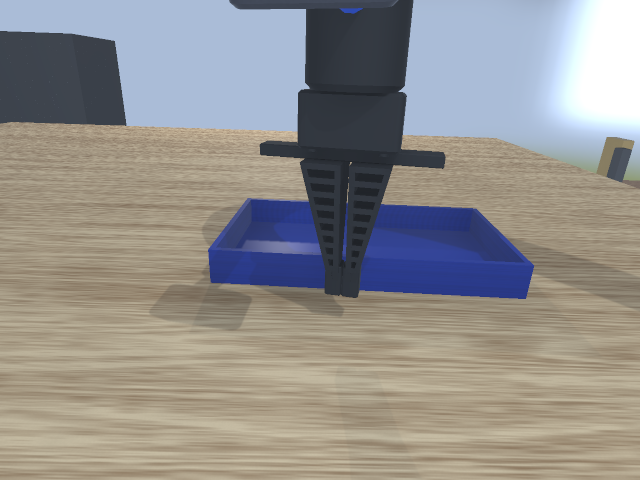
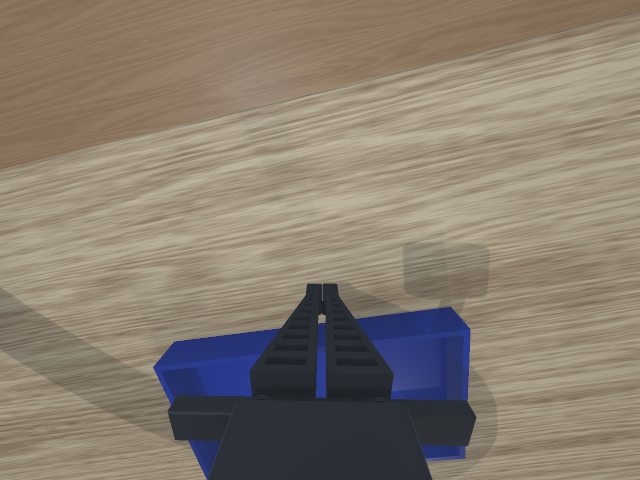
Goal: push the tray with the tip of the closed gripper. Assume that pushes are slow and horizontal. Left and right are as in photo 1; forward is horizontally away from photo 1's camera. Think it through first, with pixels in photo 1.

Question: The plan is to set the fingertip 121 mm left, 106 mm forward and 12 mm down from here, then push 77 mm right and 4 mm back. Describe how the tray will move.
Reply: Center of mass: (362, 246)
Path: (186, 237) to (281, 241)
Looking along the push, its line passes 1 mm left of the center of mass.
That leaves almost no lever to turn it.
Answer: It slides along with almost no turn.
